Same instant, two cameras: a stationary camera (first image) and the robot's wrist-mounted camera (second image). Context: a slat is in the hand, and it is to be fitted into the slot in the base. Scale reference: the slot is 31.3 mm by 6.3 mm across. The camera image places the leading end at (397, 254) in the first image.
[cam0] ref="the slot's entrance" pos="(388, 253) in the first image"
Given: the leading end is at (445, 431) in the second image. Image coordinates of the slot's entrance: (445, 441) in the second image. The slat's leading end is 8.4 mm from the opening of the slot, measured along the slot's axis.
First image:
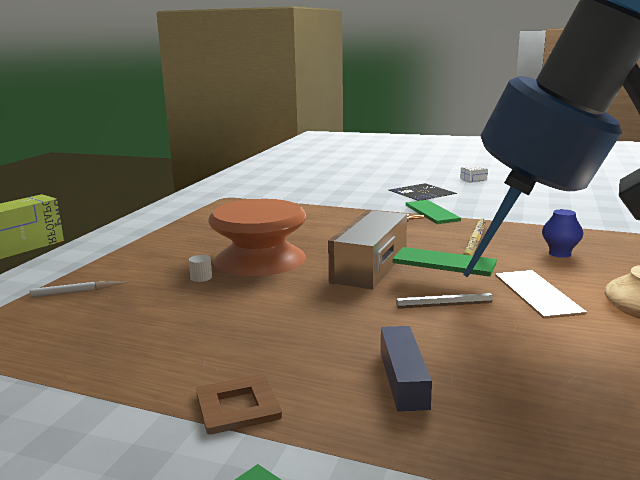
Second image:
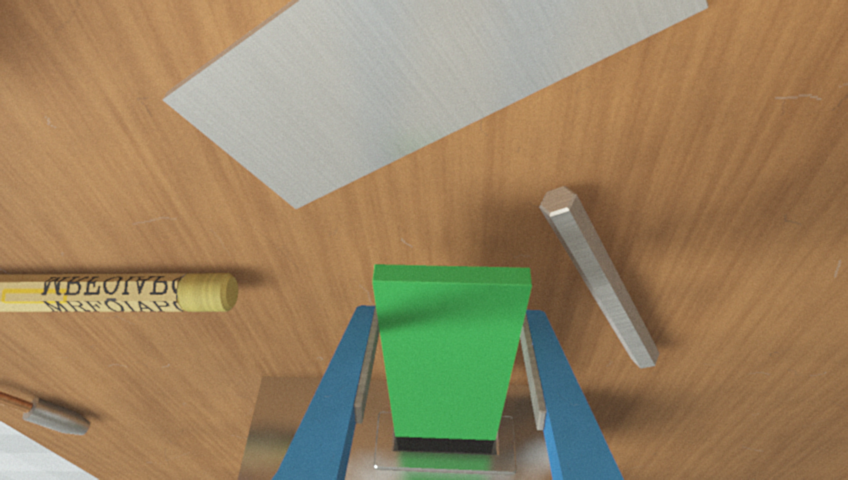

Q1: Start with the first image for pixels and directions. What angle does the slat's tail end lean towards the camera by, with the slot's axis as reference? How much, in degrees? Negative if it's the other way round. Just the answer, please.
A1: 0
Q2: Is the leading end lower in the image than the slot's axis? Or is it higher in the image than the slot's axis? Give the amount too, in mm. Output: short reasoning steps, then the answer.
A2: Leading end at (397, 254), slot at (388, 253)
Gap along the axis ≈ 8.4 mm
Pushed straight in, it lands at (388, 253)
Its miss has a component of 0.1 px toward the top of the picture
Scale that way ≈ 1.19 px/mm
Offset = 0.1 / 1.19 = 0.1 mm
=> higher, 0.1 mm
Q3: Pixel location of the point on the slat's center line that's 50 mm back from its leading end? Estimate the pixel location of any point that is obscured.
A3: (457, 262)
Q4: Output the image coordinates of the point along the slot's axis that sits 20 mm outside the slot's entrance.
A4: (411, 256)
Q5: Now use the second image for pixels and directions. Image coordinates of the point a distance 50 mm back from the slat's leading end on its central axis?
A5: (448, 348)
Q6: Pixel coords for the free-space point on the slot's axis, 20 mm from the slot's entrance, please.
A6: (446, 415)
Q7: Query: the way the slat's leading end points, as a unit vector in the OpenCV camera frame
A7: [0.02, 0.63, 0.77]
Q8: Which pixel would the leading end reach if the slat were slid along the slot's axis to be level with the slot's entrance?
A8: (444, 441)
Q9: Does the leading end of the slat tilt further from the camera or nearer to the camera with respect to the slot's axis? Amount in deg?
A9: 0 degrees
